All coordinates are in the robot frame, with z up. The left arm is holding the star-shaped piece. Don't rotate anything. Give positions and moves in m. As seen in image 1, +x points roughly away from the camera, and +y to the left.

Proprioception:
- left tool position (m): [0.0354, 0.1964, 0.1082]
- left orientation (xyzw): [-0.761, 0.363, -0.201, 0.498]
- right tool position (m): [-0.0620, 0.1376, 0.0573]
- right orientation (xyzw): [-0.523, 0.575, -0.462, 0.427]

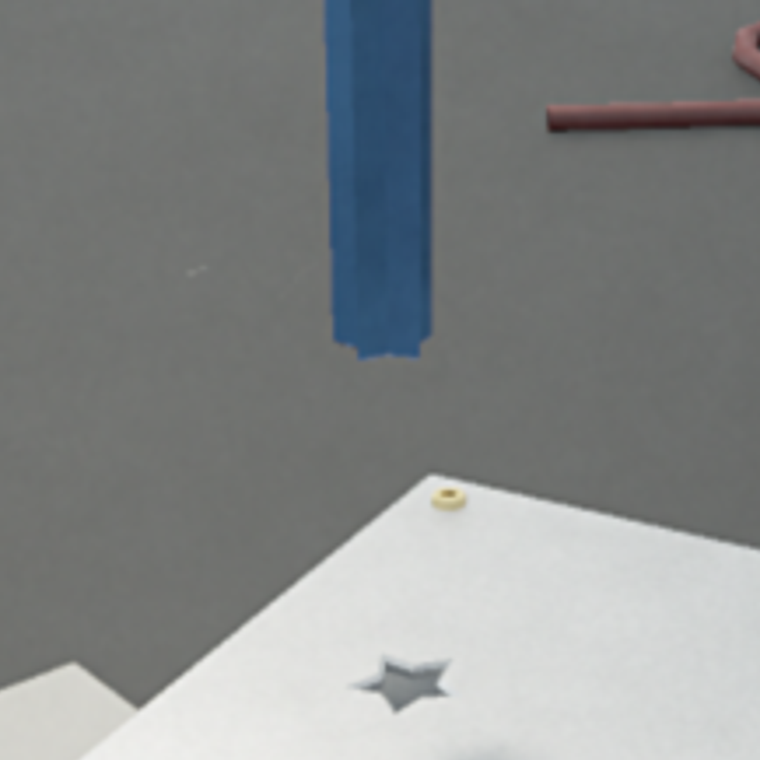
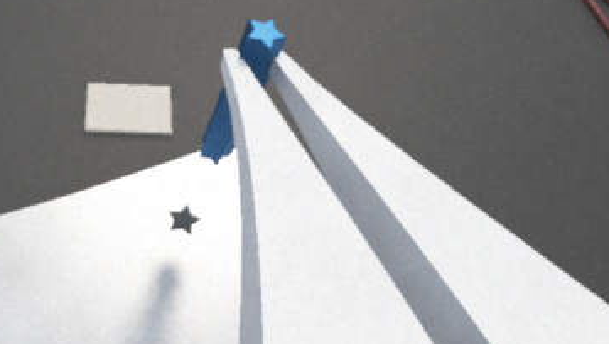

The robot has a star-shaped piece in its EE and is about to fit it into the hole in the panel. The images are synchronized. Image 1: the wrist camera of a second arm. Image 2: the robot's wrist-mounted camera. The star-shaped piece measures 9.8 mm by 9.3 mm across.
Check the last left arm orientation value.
[-0.761, 0.363, -0.201, 0.498]
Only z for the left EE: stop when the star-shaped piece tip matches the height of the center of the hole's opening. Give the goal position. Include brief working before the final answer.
Now at [0.0354, 0.1964, 0.1082]
Move by [0.0000, 0.0000, -0.0335]
x: 0.0354 + 0.0000 = 0.0354
y: 0.1964 + 0.0000 = 0.1964
z: 0.1082 - 0.0335 = 0.0747
So: [0.0354, 0.1964, 0.0747]
